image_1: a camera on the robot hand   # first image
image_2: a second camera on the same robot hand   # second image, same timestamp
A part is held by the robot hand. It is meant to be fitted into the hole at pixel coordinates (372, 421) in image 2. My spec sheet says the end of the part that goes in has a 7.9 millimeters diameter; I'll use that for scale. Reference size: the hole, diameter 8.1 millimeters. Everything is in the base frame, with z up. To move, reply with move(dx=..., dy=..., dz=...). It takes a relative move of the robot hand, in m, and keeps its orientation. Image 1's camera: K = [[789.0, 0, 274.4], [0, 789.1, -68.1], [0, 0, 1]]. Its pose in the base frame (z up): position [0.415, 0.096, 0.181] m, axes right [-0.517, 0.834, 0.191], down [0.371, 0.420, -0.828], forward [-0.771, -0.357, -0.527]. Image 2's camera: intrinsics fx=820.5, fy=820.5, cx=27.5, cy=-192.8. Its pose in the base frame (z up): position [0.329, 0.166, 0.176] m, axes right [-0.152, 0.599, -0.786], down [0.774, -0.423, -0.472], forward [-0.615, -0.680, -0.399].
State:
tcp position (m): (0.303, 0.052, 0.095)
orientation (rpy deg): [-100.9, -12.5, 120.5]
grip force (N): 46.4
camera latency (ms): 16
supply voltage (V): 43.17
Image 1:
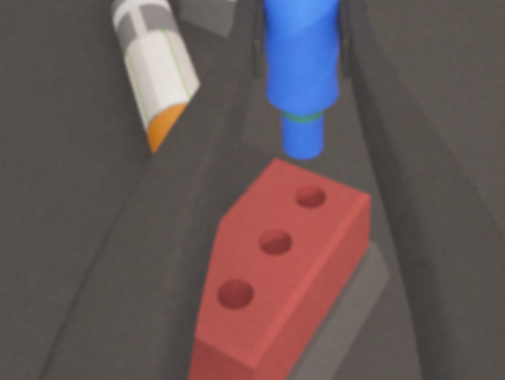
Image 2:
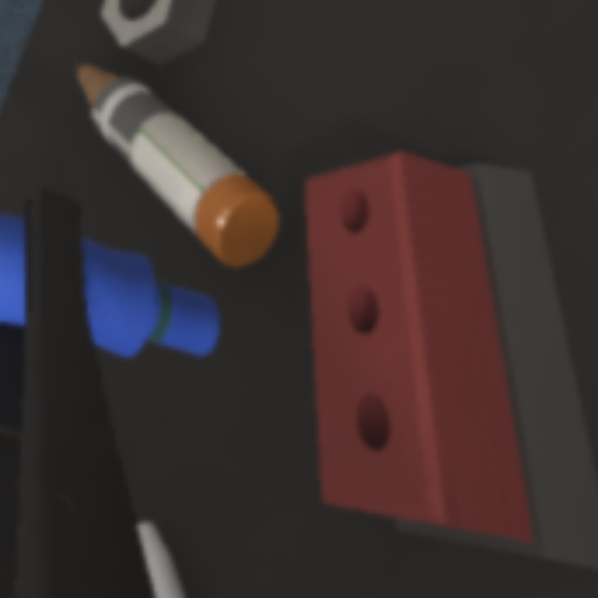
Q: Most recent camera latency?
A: 16 ms
